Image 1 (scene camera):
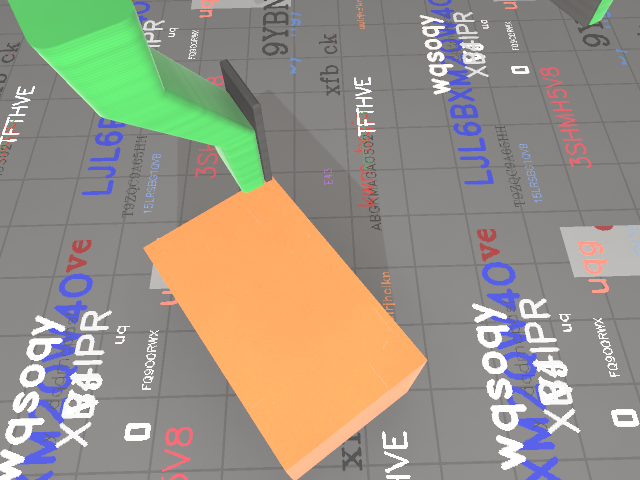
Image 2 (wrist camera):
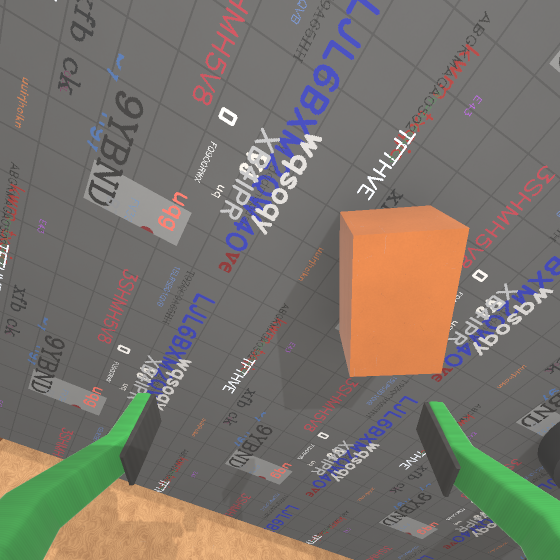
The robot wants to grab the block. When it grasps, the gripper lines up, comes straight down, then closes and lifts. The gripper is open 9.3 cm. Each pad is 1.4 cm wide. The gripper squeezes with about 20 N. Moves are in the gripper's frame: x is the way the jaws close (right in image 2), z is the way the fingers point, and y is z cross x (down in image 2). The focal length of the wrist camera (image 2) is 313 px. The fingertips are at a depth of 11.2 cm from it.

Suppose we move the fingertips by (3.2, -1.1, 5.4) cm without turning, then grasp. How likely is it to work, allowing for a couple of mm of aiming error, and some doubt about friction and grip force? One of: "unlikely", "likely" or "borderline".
borderline

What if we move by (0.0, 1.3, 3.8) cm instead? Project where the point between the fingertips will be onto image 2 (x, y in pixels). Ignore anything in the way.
(287, 365)

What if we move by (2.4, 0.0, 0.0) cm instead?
(355, 413)
